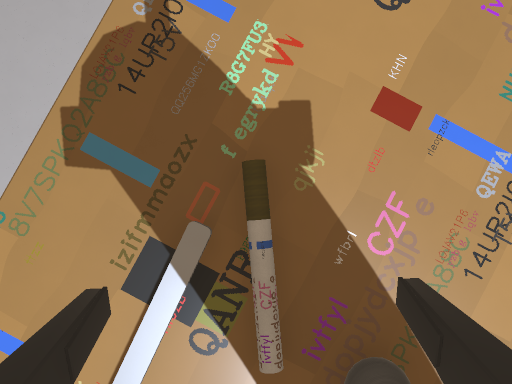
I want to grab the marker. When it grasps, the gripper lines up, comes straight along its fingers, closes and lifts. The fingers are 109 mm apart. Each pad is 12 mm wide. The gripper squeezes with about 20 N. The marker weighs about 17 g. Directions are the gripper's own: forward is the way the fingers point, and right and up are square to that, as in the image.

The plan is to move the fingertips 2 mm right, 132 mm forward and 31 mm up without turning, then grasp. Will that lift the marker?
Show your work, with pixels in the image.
Open fingertips: (169, 148) and (335, 143)
Their height above the table: 19 mm
Way in: clear.
Between the pads: nothing. They close 3 mm to the side of it.
Answer: No

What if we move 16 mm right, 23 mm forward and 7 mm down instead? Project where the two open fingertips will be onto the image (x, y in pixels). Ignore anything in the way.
(166, 284) and (414, 275)

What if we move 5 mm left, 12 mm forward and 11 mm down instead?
(109, 307) and (372, 298)

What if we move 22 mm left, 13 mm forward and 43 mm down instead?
(81, 371) and (330, 362)
